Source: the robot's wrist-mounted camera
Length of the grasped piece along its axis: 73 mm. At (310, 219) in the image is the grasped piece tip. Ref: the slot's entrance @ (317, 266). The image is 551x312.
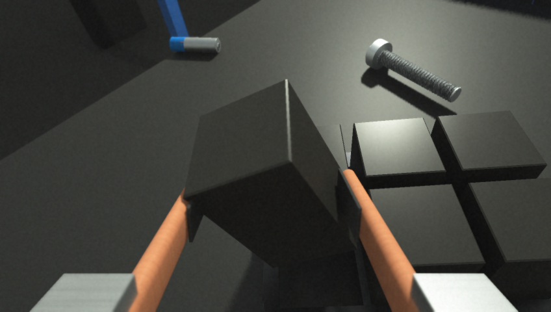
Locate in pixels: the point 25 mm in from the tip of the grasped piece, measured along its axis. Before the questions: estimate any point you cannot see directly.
(290, 196)

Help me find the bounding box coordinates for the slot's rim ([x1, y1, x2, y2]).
[278, 229, 363, 308]

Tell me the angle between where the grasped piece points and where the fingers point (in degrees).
63.7

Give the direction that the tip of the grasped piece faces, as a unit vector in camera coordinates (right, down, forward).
[0.46, 0.58, 0.67]

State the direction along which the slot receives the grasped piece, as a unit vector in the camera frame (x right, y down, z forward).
[0.12, 0.65, 0.75]

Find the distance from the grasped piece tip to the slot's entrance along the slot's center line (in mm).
46.9

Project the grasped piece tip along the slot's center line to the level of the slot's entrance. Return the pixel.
(312, 257)

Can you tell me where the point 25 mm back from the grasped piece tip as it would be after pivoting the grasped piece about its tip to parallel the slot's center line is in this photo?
(308, 193)

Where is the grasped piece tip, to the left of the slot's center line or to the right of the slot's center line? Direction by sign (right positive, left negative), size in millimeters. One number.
-2.5

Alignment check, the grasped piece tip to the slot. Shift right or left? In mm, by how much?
2.5 mm right

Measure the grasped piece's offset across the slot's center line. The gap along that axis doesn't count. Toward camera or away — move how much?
5.9 mm toward the camera.

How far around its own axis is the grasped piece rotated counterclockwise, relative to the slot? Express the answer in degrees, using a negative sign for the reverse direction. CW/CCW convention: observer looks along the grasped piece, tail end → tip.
0.3

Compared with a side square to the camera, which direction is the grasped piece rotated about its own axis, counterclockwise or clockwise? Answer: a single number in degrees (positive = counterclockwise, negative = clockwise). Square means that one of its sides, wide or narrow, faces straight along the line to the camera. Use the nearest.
-31.1

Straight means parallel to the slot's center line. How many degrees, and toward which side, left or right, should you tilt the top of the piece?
21.0 degrees, right

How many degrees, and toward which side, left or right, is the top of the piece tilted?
21.0 degrees, left
